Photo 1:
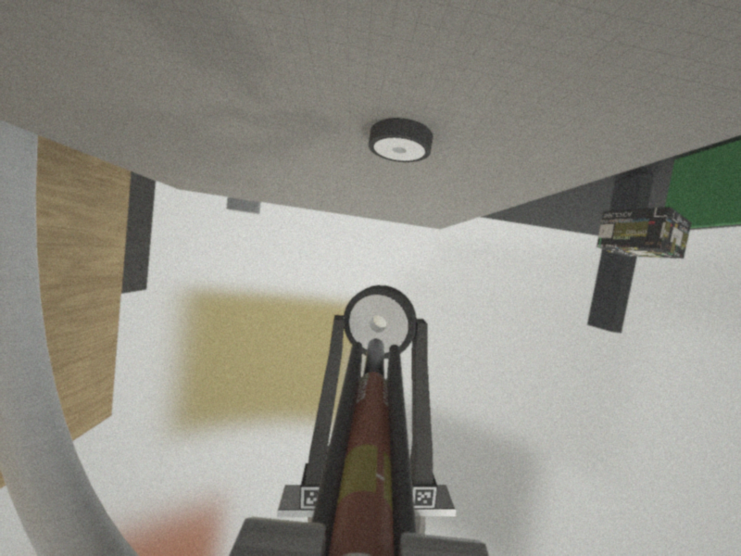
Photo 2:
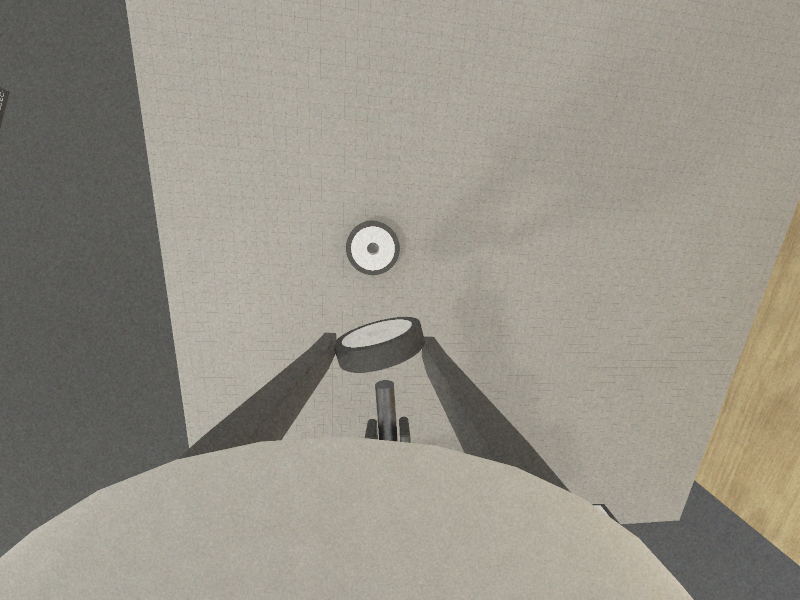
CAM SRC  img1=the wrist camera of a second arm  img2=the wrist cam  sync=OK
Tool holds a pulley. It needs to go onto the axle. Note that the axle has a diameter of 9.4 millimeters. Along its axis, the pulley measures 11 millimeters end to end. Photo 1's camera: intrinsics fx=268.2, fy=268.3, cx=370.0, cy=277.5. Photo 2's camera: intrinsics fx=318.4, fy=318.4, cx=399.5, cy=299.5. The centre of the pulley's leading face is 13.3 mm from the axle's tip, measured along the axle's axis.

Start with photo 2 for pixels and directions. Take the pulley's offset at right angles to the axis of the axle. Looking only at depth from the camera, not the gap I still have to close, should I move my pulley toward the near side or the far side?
Toward the near side.
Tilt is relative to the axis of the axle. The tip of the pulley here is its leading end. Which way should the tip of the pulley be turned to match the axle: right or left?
Left
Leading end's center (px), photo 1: (377, 324)
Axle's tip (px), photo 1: (375, 346)
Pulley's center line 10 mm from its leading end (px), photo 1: (381, 319)
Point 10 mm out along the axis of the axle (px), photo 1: (376, 339)
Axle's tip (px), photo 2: (384, 384)
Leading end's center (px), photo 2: (382, 352)
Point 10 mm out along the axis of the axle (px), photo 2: (383, 365)
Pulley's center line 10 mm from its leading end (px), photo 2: (377, 334)
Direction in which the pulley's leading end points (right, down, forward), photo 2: [0.24, 0.95, 0.20]
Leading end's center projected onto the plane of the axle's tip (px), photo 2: (384, 376)
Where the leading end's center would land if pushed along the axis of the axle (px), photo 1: (377, 331)
